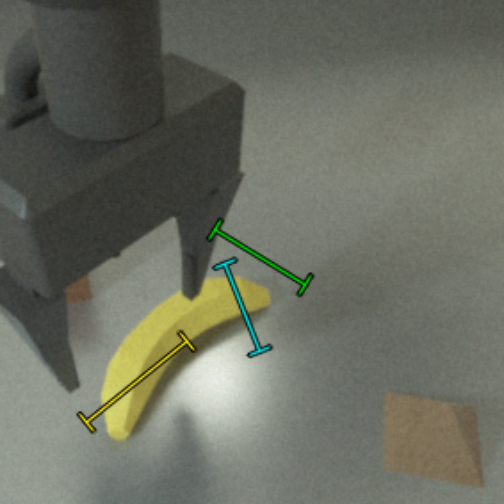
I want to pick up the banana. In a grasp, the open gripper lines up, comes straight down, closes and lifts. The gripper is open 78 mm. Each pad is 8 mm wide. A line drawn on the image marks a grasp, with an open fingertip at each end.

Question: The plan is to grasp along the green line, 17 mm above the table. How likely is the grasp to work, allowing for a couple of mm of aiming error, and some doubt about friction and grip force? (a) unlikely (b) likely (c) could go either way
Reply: a
